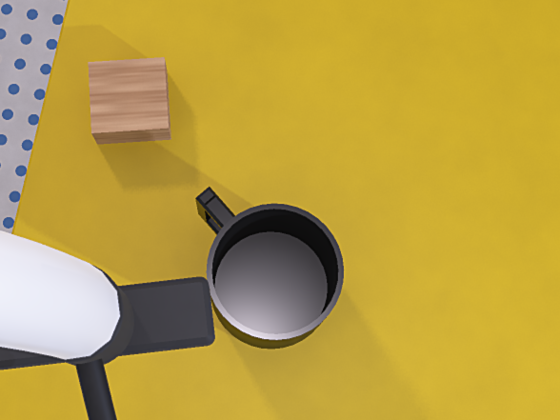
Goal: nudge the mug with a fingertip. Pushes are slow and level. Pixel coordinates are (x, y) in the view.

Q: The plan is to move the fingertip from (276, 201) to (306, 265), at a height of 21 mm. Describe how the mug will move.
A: It slides, and turns clockwise by about 20° (seen from above).
